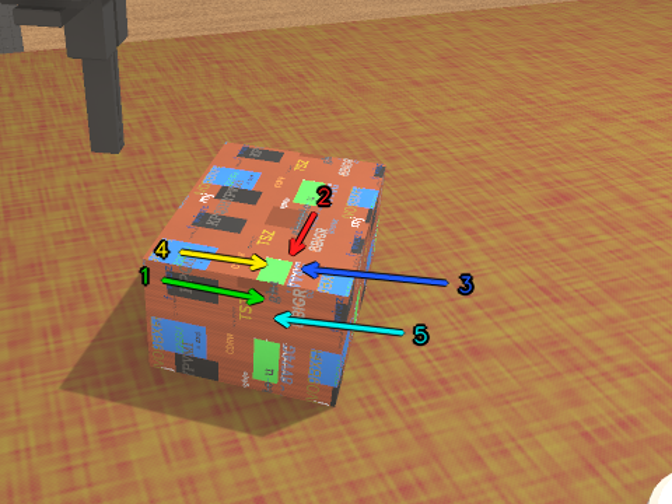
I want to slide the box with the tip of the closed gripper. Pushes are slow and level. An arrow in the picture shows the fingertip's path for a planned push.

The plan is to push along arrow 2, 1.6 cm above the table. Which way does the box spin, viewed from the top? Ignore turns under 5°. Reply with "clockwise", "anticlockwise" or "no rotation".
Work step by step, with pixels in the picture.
The push goes from [314, 214] to [292, 252].
In the picture, it goes mostly down.
The center of mass is at [274, 259]. Projected to the push's height, it's at [272, 287].
The push's line passes through the center of mass.
Pushing down, through the center of mass, slides it with almost no turn.
Answer: no rotation
